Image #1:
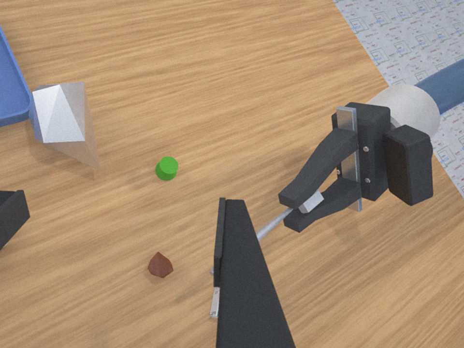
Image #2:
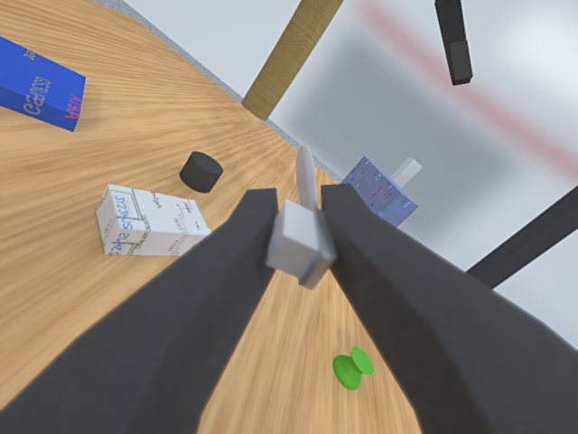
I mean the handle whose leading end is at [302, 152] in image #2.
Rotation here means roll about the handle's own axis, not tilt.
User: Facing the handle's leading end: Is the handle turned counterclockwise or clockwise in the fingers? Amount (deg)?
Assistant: 32 degrees counterclockwise

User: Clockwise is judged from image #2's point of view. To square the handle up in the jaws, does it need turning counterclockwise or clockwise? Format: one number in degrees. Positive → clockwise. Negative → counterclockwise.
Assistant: -32
